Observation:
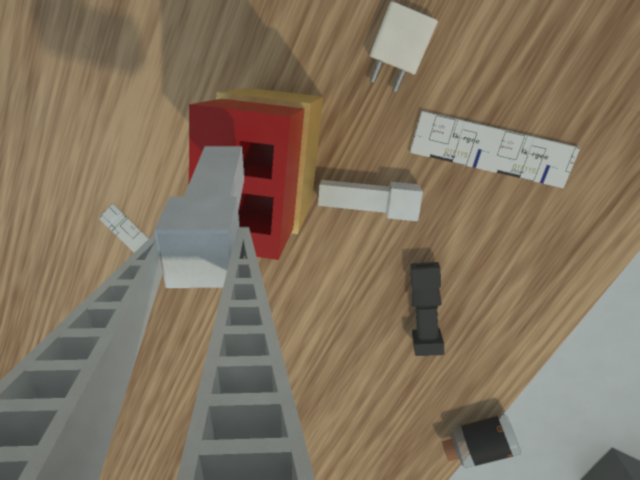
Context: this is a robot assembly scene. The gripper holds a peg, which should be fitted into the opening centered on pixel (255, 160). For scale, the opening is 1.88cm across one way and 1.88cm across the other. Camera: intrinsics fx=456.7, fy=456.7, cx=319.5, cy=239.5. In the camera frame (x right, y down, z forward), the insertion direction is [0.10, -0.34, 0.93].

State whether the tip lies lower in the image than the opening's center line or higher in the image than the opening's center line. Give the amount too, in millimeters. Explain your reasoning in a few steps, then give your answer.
Tip at [224, 163], opening at [255, 160]
Gap along the axis ≈ 19.3 mm
Pushed straight in, it lands at [235, 156]
Its miss has a component of 3.2 px toward the top of the picture
Scale that way ≈ 1.86 px/mm
Offset = 3.2 / 1.86 = 1.7 mm
Final answer: 1.7 mm higher
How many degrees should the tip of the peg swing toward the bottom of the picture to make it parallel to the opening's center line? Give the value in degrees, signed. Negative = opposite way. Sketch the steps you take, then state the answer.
Tip at [224, 163]
50 mm back along its center line: [210, 213]
If it were straight, that would be at [188, 186]
The difference has a component of 27.8 px toward the bottom of the picture
At about 2.41 px/mm, that's 27.8 / 2.41 = 11.5 mm
Its tail end leans asin(11.5 / 50) = 13° that way, so its tip points toward the top of the picture
Final answer: +13
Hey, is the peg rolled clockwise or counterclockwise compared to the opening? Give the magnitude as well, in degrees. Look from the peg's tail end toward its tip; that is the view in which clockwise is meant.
4° counterclockwise
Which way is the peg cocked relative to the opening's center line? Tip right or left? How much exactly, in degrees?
8° left
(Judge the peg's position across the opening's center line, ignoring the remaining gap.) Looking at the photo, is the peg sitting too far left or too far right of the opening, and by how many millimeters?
Too far left, 11.2 mm
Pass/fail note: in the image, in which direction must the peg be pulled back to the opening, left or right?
Right
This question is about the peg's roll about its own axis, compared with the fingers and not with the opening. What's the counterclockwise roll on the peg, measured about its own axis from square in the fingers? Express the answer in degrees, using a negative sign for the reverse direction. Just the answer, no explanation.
0
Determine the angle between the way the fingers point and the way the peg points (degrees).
0
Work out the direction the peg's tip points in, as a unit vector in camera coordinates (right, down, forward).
[-0.05, -0.55, 0.83]
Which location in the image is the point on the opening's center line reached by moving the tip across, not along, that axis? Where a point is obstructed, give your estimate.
[247, 167]
